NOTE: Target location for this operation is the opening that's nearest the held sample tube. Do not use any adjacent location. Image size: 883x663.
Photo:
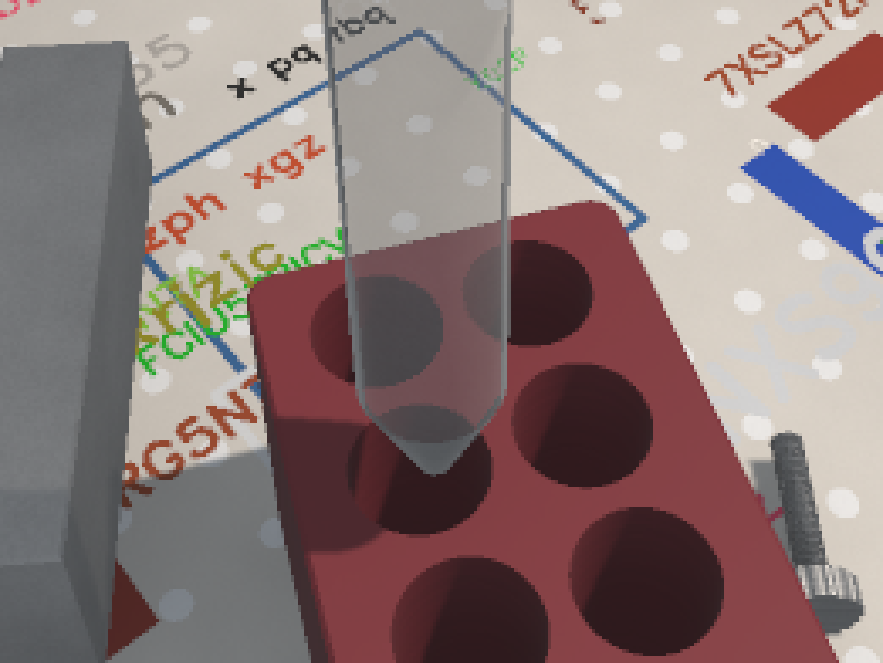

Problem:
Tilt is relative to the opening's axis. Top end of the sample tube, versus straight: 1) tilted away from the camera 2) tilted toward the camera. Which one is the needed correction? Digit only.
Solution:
2

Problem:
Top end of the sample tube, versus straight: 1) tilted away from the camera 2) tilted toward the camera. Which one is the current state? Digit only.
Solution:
1

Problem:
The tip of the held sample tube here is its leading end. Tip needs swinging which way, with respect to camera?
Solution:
Away from the camera.

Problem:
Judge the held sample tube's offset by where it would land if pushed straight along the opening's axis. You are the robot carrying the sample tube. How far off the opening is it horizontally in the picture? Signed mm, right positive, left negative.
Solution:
+2.1 mm

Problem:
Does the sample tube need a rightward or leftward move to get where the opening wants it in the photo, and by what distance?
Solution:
Leftward, 2.1 mm

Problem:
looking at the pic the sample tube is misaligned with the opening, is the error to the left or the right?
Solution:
to the right

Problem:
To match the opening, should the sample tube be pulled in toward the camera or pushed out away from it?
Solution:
Pushed out

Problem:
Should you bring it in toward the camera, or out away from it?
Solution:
Out away from it

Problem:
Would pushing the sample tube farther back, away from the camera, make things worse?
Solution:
No
